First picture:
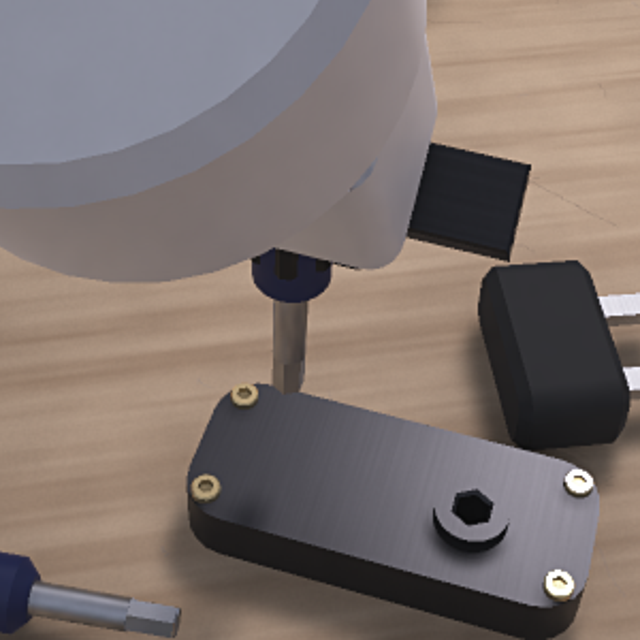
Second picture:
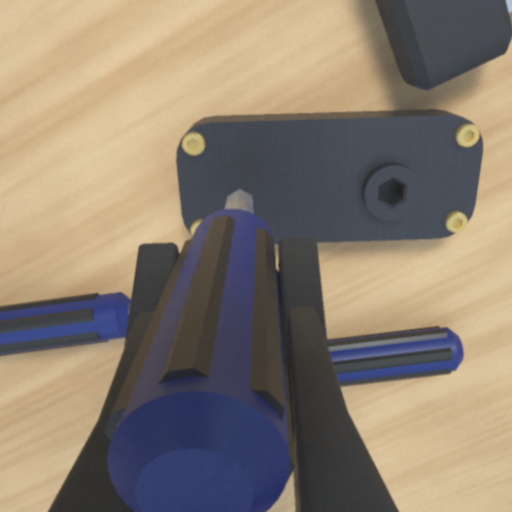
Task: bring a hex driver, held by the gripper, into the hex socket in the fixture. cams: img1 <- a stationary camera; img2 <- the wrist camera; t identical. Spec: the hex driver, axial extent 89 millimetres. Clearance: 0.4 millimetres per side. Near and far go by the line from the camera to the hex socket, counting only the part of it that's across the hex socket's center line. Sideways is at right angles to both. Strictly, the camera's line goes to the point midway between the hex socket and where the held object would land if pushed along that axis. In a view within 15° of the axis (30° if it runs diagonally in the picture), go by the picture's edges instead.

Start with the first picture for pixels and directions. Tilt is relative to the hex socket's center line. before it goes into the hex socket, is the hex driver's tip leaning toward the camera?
yes
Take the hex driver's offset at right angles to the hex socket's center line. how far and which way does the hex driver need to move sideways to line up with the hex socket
40.7 mm right
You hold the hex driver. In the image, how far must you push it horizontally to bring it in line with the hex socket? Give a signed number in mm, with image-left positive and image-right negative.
-40.7 mm
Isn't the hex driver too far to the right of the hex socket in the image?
No
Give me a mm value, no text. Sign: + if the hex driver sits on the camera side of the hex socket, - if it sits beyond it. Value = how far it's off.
-12.0
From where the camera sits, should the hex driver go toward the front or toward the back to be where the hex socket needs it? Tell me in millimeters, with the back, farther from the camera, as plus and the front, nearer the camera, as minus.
-12.0 mm
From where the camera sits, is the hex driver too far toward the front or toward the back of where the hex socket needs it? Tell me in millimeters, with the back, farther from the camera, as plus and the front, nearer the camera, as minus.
+12.0 mm
